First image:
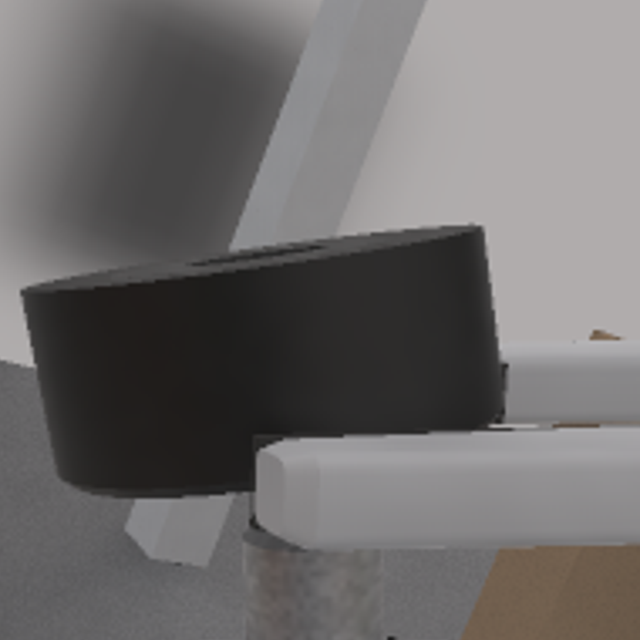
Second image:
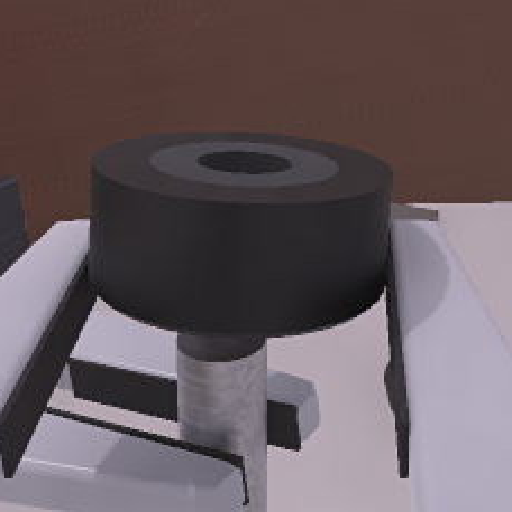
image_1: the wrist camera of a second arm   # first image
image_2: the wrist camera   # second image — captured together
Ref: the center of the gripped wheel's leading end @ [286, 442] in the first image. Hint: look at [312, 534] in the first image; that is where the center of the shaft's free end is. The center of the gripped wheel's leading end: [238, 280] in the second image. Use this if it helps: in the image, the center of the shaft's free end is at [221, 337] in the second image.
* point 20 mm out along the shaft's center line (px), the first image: [305, 246]
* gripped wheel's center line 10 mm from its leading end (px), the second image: [243, 190]
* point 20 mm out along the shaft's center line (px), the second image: [218, 164]
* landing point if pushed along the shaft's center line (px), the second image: [239, 333]
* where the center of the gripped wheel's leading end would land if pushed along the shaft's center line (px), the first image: [289, 530]

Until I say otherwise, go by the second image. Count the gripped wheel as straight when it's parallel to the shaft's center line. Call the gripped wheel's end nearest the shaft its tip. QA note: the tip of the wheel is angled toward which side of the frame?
Left

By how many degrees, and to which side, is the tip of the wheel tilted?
4° to the left

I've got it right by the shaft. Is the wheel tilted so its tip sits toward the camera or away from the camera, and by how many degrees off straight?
Tip toward the camera, 6°

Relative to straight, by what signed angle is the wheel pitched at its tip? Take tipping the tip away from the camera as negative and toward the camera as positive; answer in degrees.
+6°

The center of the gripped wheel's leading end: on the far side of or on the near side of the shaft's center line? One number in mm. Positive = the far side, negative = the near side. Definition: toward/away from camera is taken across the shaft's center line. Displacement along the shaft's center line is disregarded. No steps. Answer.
1

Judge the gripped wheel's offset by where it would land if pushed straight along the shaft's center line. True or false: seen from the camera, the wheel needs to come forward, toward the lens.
True
